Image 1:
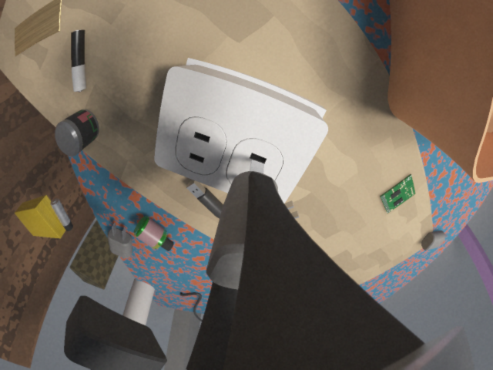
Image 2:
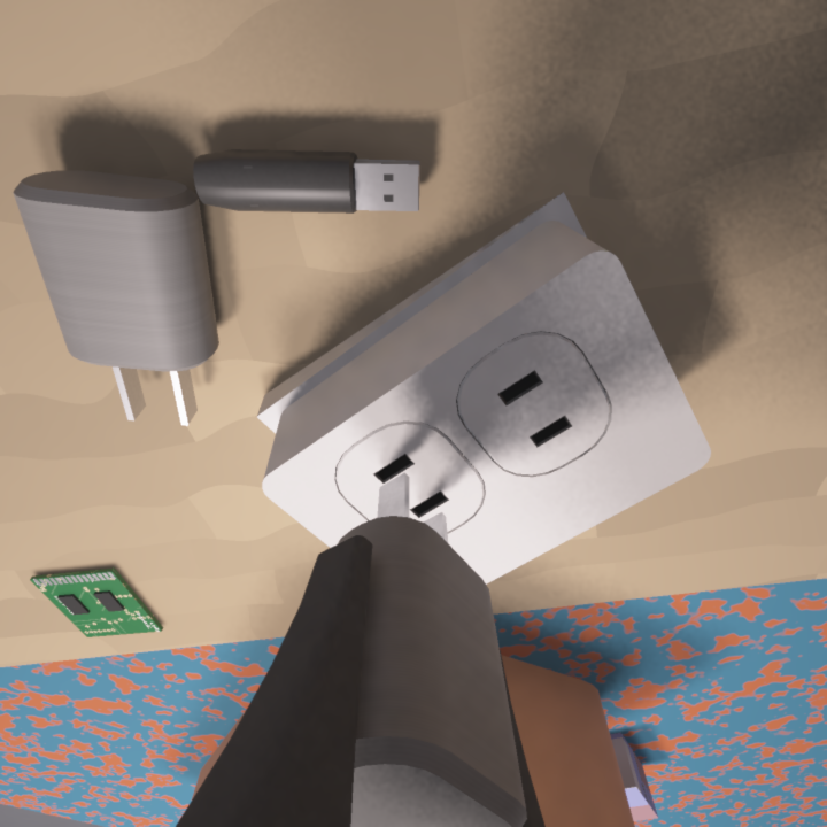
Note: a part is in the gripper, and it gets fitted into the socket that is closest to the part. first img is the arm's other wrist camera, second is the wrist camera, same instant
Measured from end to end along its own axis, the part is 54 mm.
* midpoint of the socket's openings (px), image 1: (253, 168)
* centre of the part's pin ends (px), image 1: (252, 172)
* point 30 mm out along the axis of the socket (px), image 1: (245, 207)
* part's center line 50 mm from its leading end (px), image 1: (239, 265)
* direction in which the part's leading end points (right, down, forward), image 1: [0.11, -0.63, 0.77]
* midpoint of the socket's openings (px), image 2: (412, 487)
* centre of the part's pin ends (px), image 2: (413, 500)
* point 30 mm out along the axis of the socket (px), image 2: (427, 609)
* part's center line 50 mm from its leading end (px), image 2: (416, 783)
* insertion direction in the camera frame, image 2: [-0.09, -0.53, 0.85]
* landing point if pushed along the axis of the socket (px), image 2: (411, 487)
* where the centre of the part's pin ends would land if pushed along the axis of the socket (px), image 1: (253, 168)
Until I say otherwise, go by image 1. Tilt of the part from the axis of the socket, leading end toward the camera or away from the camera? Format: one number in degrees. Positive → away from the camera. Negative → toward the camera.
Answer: -3.6
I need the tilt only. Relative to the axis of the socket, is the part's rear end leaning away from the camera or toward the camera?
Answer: away
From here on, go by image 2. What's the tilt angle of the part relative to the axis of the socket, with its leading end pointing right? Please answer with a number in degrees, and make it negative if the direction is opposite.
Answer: +4.2
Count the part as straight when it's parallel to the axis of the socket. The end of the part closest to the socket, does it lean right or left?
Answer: It leans right.
